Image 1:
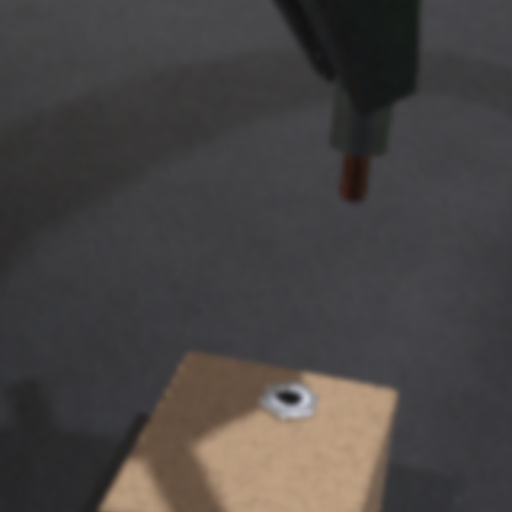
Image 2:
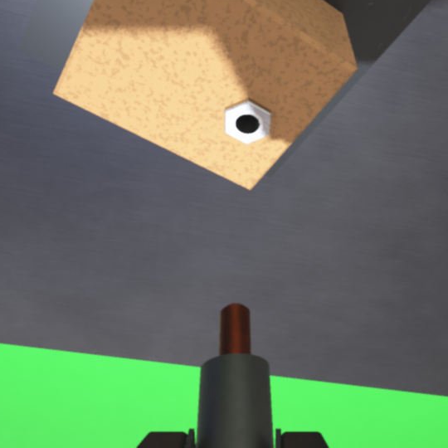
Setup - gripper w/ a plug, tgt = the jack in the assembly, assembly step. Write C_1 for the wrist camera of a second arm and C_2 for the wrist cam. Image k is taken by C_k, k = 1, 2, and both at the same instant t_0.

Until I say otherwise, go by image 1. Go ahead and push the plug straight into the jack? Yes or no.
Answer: No. Tilt the plug's rear end 5 degrees nearer to the camera, pivoting on its tip. Shift the plug 8.7 mm to the left and 4.1 mm nearer to the camera. Then guide it straight in.
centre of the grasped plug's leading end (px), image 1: (352,199)
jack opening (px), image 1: (289,397)
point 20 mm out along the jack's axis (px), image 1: (296,318)
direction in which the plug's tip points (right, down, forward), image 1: [-0.10, 0.84, 0.53]
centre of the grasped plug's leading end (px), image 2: (235,308)
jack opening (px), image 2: (247,124)
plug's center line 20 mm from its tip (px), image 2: (235,429)
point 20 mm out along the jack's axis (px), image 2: (241,176)
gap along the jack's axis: 45.9 mm
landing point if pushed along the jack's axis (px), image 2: (249,153)
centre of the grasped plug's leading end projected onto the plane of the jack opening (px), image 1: (331,390)
